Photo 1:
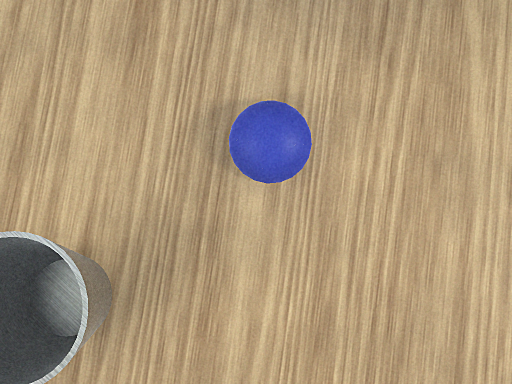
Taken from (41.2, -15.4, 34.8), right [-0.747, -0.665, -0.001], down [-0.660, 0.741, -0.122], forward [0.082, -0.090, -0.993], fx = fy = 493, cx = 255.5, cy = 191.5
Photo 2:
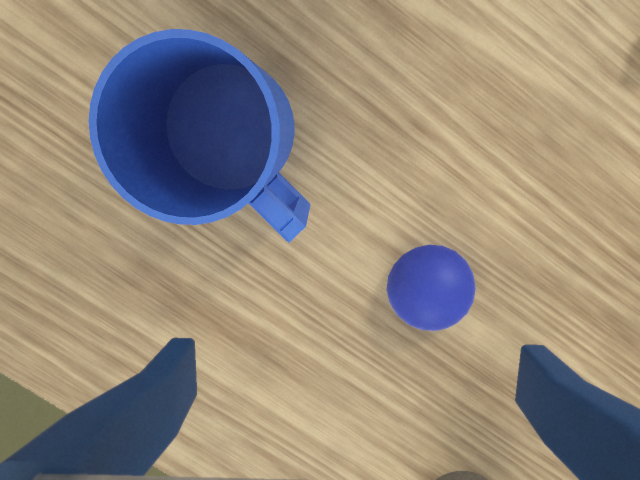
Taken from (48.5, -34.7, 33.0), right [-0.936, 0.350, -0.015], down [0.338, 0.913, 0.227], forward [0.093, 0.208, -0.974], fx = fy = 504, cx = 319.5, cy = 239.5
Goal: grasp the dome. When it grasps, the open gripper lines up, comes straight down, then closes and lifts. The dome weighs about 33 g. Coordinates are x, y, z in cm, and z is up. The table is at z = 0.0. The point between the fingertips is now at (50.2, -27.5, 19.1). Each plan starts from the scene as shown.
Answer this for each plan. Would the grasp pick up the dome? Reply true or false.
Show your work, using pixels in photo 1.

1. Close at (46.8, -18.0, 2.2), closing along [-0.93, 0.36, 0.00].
Open fingertips: (189, 104) and (254, 231)
Their height above the table: 2.2 cm
Way in: clear.
Between the pads: nothing. They close 1.0 cm to the side of it.
Answer: false

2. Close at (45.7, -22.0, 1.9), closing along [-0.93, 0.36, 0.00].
Open fingertips: (240, 74) and (305, 198)
Their height above the table: 1.9 cm
Way in: clear.
The fingers overlap it by 1.1 cm from their tips.
They meet a corner or a slope.
That's too steep for friction to hold.
Answer: false

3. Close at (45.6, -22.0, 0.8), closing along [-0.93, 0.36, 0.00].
Open fingertips: (241, 80) and (304, 200)
Their height above the table: 0.8 cm
Way in: clear.
The fingers overlap it by 2.2 cm from their tips.
Width at the pads: 5.6 cm
Once gripped, the pads press on it about 15° from head-on.
Weight: about 33 g
Center of mass: (270, 138), 0.1 cm horizontally from the middle of where it's gripped
The pads can hold that.
Answer: true
